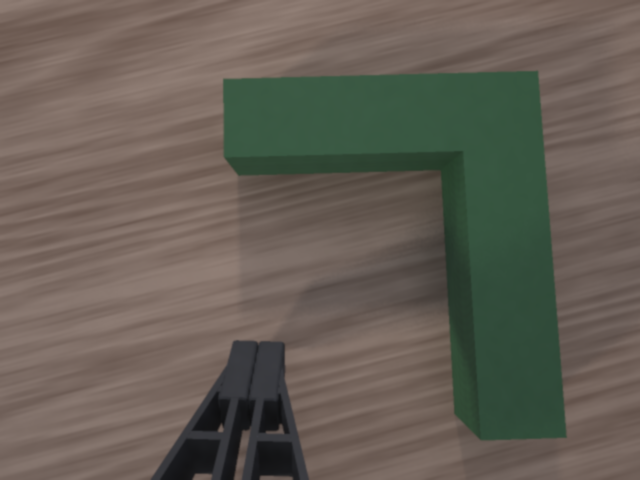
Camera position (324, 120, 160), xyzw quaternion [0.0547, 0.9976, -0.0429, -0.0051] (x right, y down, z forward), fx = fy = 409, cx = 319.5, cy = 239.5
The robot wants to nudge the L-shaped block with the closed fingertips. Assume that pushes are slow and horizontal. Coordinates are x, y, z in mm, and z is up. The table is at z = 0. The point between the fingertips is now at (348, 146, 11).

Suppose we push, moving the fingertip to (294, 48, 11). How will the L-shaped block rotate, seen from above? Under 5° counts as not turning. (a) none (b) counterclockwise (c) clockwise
c
